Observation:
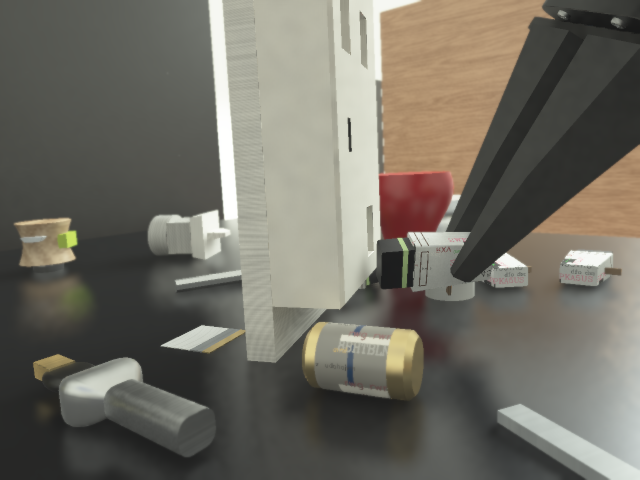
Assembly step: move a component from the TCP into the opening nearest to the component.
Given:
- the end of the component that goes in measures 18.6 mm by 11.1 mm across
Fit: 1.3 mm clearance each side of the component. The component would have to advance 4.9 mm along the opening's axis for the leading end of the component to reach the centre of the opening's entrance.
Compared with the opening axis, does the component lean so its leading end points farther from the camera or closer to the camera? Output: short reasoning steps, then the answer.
If it were straight, the component would be seen about 80° from end-on
It's seen about 100° from end-on
Its rear end leans 100 - 80 = 20° farther from the camera, so its leading end points closer to the camera
So: closer
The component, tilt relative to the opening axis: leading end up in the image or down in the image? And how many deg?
down, 5°
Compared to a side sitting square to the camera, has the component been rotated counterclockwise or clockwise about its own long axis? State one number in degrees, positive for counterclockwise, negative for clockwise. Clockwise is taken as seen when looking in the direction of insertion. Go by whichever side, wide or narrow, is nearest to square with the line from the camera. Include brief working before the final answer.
Across its leading end, its midline runs from (378, 281) to (379, 247)
Square to the camera, that would run from (380, 285) to (377, 244)
So it's rolled about 32° counterclockwise
So: +32
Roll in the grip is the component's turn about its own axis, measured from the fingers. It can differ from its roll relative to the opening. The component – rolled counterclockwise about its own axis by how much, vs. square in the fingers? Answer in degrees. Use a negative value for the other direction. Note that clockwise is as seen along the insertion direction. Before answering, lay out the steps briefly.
Across its leading end, its midline runs from (378, 281) to (379, 247)
Square in the fingers, that would run from (378, 281) to (379, 247)
So it's rolled about 0°
So: 0
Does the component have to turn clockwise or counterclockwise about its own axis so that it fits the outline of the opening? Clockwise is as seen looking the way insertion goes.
clockwise
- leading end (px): (378, 264)
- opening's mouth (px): (370, 230)
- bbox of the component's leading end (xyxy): [376, 241, 381, 288]
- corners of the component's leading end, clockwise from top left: (376, 241), (381, 253), (380, 288), (376, 275)
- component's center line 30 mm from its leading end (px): (446, 259)
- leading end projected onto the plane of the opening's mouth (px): (367, 264)
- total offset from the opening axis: 16.3 mm
